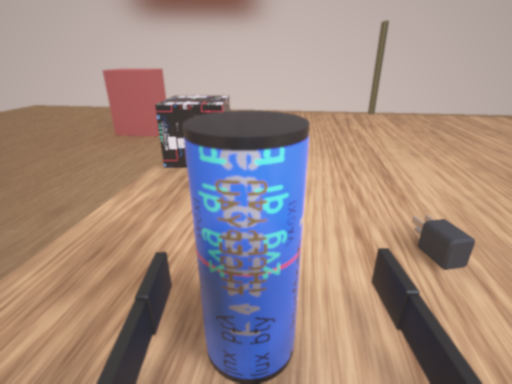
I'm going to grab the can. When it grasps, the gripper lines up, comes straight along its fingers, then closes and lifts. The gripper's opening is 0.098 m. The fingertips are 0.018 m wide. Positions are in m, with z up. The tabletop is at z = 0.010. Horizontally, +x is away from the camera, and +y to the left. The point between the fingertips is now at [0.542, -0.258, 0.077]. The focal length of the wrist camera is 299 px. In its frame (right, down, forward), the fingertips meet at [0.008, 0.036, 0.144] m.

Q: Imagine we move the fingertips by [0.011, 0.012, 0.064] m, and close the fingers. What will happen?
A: It's held firmly, and lifts cleanly.

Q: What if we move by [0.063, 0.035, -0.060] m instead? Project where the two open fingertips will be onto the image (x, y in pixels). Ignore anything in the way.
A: [154, 277] and [284, 275]

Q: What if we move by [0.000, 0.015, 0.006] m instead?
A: [135, 259] and [343, 255]
